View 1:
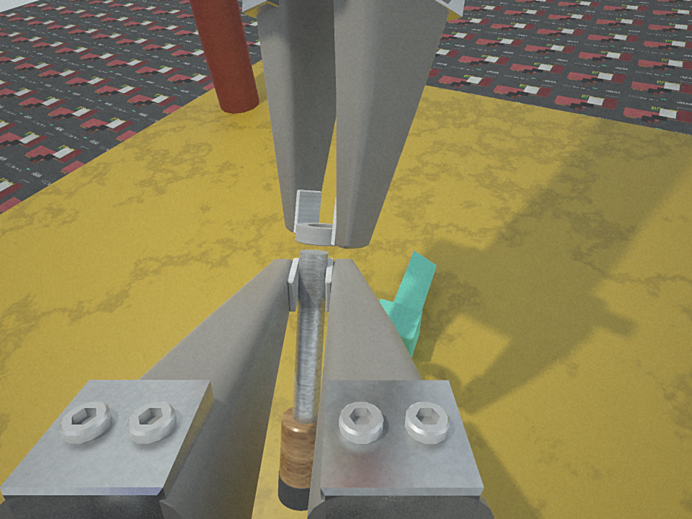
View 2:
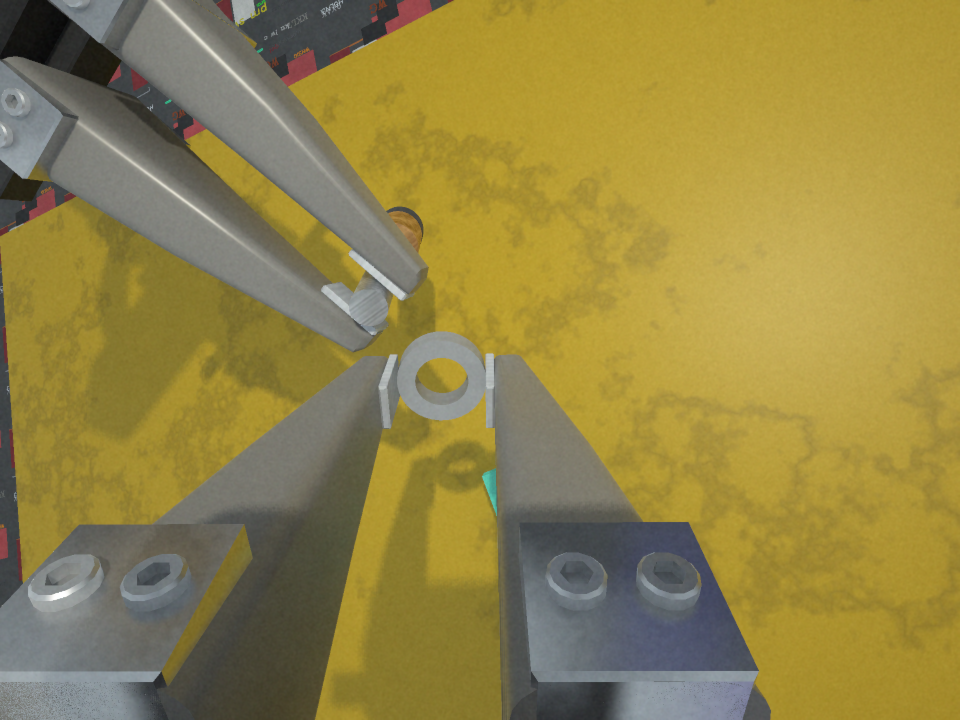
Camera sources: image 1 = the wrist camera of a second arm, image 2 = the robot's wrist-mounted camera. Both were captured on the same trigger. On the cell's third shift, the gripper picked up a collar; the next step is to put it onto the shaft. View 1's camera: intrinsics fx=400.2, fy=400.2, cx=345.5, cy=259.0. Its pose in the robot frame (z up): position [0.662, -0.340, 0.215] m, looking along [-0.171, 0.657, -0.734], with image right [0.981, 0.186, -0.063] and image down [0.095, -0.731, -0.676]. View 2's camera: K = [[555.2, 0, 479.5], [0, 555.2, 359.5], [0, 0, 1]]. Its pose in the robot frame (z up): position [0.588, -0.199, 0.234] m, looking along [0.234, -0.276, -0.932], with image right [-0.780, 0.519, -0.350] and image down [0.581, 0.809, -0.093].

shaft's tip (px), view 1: [314, 252]
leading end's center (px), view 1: [323, 242]
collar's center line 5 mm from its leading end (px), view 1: [324, 228]
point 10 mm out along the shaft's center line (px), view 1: [315, 220]
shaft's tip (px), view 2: [368, 307]
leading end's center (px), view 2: [442, 370]
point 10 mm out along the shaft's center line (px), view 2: [362, 323]
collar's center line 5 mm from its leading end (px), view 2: [441, 379]
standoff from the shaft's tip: 0.000 m
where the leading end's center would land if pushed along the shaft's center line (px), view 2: [442, 370]
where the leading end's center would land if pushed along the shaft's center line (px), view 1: [323, 242]
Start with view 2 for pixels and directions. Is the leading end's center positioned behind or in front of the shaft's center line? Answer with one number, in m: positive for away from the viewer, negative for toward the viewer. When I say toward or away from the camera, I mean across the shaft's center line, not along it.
0.012
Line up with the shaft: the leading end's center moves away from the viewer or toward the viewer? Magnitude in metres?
toward, 0.012 m
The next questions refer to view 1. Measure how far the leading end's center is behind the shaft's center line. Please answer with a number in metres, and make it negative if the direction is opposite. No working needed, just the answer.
0.023
